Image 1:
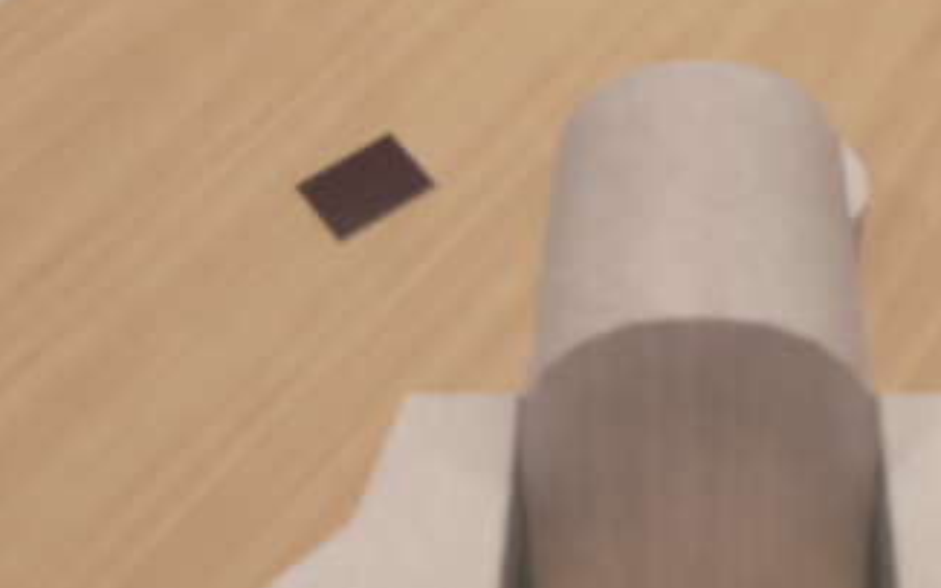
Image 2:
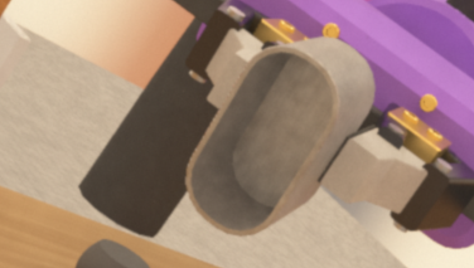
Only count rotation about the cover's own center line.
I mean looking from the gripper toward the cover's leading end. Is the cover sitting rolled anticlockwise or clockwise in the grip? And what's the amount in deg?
0 deg

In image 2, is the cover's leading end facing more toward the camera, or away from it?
Toward
